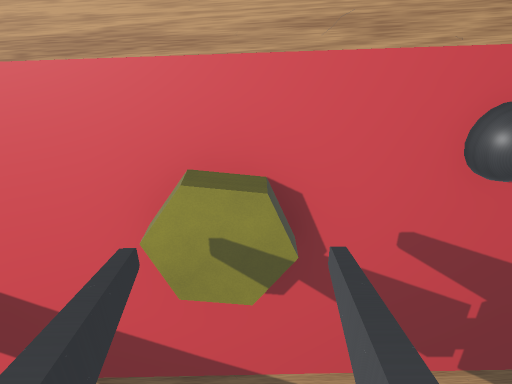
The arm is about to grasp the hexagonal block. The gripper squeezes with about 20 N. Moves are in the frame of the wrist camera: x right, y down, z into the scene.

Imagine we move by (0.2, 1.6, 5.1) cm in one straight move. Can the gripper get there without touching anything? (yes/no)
no

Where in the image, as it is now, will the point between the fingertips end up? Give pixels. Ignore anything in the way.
(243, 267)

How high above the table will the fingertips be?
0.9 cm

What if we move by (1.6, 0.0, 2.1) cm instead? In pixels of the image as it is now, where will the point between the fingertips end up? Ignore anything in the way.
(271, 247)
